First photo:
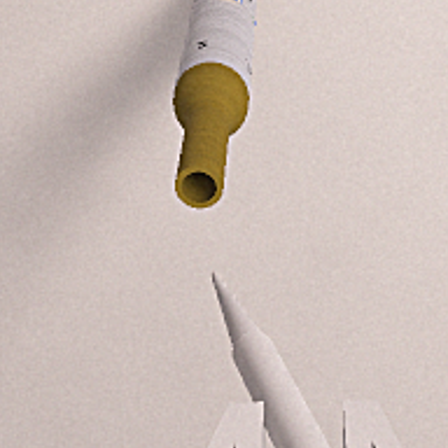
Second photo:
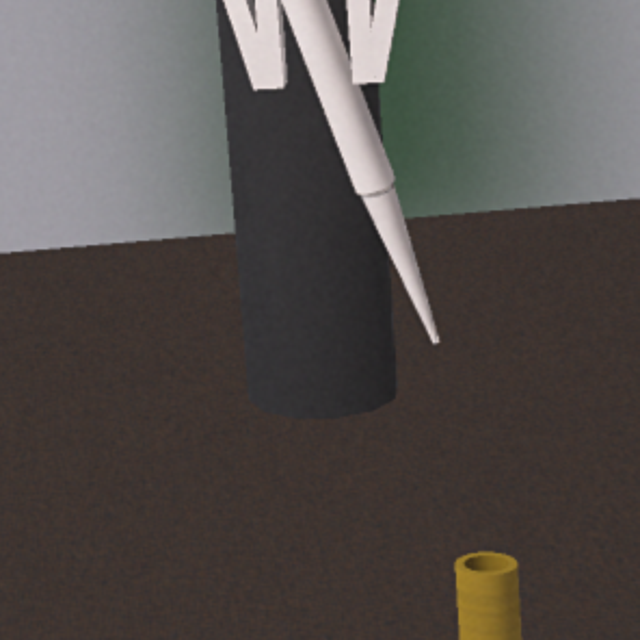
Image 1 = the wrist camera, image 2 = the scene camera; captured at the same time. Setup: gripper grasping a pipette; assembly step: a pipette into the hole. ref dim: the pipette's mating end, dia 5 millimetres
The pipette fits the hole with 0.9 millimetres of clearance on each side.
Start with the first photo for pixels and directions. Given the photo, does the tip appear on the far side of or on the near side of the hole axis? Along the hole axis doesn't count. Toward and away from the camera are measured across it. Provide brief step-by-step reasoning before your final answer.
The first photo: tip at (213, 273), hole at (199, 187)
The second photo: tip at (436, 341), hole at (486, 563)
Let g be the gap along the axis, d the offset away from the first photo's camera, and s the offset to the right in the first photo
s ≈ 4.4 mm
In the first photo it looks 13.5 mm out along the axis: 0.48 g + 0.87 d - 0.02 s = 13.5
In the second photo it looks 33.4 mm out along the axis: 0.93 g + 0.37 d + 0.08 s = 33.4
Solving: g = 37.6 mm, d = -5.1 mm
Final answer: Near side
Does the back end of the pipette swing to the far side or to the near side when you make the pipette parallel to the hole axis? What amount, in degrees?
Far side, 11 degrees
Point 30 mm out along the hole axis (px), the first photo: (187, 271)
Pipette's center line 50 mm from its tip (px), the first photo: (296, 437)
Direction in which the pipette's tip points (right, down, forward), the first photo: [-0.28, -0.43, 0.86]
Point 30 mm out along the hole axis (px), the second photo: (475, 381)
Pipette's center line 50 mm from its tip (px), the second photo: (322, 48)
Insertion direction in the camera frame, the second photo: [0.12, 0.97, 0.20]
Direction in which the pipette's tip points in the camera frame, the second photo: [0.41, 0.88, 0.24]
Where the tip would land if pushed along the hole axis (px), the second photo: (450, 574)
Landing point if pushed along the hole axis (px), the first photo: (225, 165)
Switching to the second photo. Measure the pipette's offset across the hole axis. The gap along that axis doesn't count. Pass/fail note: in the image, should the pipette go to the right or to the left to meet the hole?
To the right
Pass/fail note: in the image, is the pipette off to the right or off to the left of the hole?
Off to the left
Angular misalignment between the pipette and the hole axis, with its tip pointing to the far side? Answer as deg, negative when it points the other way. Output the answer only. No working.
8
